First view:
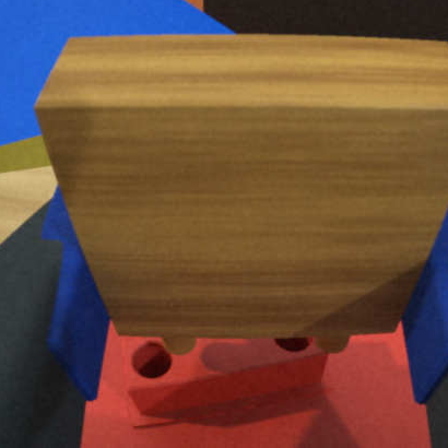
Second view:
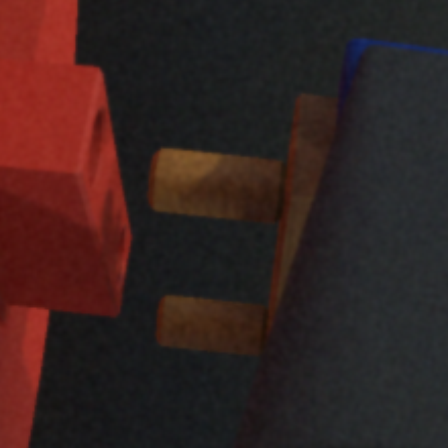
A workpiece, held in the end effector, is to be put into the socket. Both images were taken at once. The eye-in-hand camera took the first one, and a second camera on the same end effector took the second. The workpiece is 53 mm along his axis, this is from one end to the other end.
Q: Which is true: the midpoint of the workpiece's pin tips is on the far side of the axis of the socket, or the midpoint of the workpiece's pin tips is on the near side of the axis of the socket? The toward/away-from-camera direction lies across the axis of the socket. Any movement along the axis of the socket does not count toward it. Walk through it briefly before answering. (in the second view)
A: The second view: tip at (155,256), socket at (110,210)
The first view: tip at (255,342), socket at (223,347)
Let g be the gap along the axis, d the offset away from the second view's camera, and s the offset downward in the second view
s ≈ 4.1 mm
In the second view it looks 4.9 mm out along the axis: 0.99 g + 0.15 d = 4.9
In the first view it looks 5.3 mm across the axis (right is positive): 0.87 d + 0.48 s = 5.3
Solving: g = 4.4 mm, d = 3.8 mm
=> far side
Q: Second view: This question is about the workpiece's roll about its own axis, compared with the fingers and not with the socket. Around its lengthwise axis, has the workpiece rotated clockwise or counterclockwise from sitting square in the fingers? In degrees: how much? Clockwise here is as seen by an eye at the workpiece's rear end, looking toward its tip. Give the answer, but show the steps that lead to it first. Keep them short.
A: Across its tip, its midline runs from (151,279) to (159,234)
Square in the fingers, that would run from (151,279) to (159,235)
So it's rolled about 1° counterclockwise
=> 1° counterclockwise
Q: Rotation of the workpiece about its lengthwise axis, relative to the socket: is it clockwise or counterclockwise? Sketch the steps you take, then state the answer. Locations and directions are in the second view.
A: Across its tip, its midline runs from (151,279) to (159,234)
Matched to the socket, that would run from (151,282) to (159,231)
So it's rolled about 12° clockwise
=> clockwise
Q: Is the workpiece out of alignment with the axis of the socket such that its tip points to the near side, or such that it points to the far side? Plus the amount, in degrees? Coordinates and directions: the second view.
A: 0°
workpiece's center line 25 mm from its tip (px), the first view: (256,252)
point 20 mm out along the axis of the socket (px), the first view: (217,285)
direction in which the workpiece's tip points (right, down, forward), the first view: [-0.06, 0.73, 0.68]
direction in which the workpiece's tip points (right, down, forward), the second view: [-0.98, -0.10, -0.15]
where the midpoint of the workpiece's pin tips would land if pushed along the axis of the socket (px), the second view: (112,252)
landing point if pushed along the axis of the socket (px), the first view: (255,353)
